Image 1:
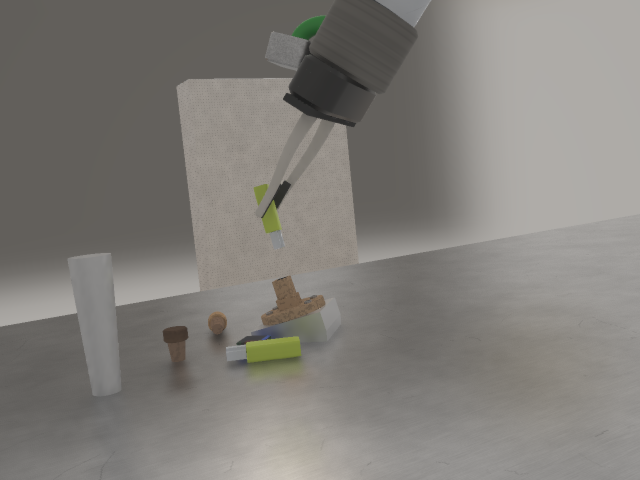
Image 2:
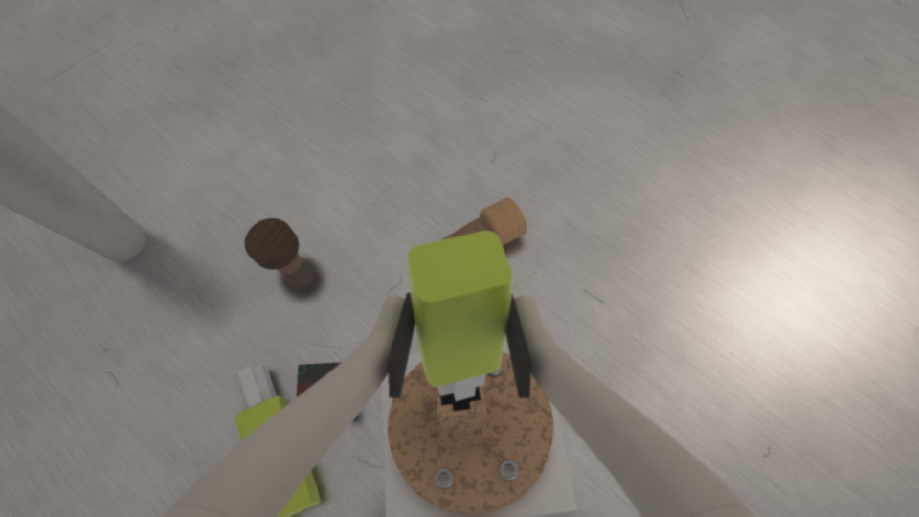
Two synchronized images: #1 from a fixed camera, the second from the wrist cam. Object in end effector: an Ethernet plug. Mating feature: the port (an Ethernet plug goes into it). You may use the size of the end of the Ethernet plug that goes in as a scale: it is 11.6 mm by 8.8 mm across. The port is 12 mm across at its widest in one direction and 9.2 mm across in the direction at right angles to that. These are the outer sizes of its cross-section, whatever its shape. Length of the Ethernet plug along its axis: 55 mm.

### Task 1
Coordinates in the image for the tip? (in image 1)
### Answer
[278, 248]

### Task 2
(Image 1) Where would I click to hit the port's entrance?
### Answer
[281, 278]

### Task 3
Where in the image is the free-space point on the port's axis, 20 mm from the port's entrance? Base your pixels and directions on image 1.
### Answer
[273, 256]

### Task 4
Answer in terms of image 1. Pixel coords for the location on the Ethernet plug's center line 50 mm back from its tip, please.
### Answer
[262, 191]

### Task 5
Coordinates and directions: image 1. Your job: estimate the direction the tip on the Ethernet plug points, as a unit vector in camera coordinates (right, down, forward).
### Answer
[0.27, 0.96, 0.00]

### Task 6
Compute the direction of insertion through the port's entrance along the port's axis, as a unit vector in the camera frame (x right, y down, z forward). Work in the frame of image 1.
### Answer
[0.32, 0.95, 0.04]

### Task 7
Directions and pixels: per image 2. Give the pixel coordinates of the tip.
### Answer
[459, 378]

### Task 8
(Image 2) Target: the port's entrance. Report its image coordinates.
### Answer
[459, 392]

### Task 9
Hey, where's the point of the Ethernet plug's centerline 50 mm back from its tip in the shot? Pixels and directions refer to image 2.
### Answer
[459, 279]

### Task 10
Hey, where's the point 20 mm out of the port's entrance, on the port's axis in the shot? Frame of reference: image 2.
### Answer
[455, 364]

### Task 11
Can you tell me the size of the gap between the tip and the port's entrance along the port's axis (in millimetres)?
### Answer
25 mm

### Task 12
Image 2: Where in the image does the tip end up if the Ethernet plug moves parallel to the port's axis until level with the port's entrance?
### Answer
[464, 412]

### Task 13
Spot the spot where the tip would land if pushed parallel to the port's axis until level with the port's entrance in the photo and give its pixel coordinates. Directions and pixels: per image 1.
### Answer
[288, 276]

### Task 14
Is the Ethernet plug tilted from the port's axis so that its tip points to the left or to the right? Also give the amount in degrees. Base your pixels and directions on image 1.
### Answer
left, 3 degrees

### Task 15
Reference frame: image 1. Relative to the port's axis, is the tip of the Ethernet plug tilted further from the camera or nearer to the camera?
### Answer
nearer

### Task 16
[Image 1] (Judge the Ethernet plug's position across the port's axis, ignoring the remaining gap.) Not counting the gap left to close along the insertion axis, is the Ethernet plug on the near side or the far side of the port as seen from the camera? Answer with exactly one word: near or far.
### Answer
near

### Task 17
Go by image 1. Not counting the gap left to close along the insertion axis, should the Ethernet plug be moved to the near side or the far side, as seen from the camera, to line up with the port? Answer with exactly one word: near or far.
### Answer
far

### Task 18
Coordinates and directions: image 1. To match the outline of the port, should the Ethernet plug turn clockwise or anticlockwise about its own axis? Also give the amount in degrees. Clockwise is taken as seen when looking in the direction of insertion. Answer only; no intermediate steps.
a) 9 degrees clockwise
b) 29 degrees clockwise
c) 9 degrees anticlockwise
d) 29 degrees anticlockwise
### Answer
a

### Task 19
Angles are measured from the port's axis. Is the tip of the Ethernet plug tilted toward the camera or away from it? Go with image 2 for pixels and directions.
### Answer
away

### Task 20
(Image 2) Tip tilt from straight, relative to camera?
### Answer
2° away from the camera.
